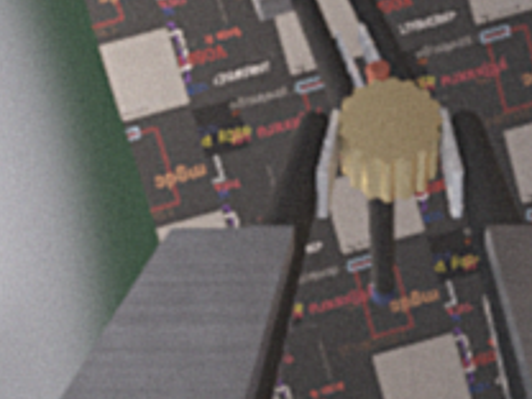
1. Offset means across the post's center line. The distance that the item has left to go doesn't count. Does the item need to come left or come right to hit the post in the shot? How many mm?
Left, 2.9 mm

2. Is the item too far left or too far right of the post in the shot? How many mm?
Right, 2.9 mm

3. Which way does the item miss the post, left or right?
right

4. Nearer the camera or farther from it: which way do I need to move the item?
Farther from it.
